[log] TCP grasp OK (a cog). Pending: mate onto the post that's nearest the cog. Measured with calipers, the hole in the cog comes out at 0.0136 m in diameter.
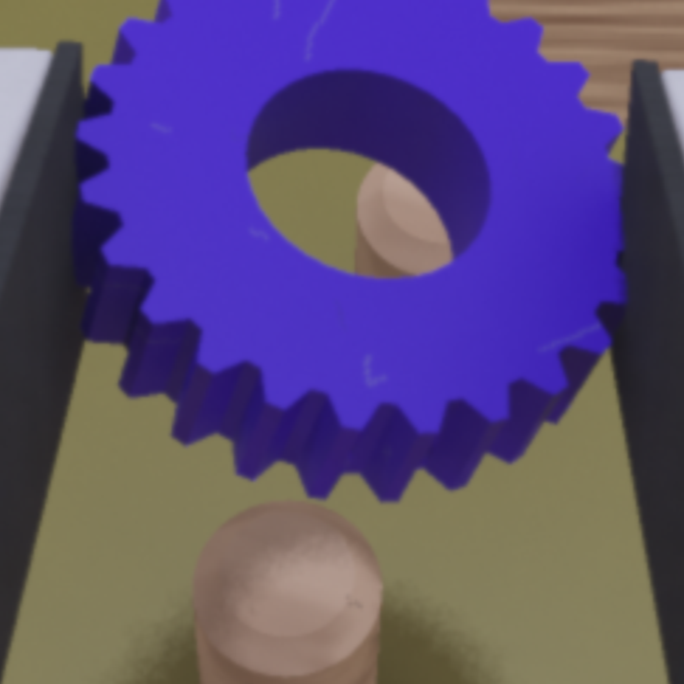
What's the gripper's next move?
Tilt the cog's rear end 12.5 degrees left, pivoting on its leading end. Shift the cog 2.9 mm left and 1.4 mm toward the camera. Then slide it straight on.
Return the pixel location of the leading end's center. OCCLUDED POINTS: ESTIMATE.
[336, 248]
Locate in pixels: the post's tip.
[287, 573]
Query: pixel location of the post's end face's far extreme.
[287, 512]
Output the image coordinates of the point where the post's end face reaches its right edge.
[354, 573]
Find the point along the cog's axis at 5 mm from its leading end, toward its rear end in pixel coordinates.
[357, 199]
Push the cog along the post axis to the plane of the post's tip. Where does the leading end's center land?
[329, 554]
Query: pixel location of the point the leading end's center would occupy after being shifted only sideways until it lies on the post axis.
[283, 269]
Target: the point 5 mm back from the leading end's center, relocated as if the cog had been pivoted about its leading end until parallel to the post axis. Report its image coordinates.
[337, 197]
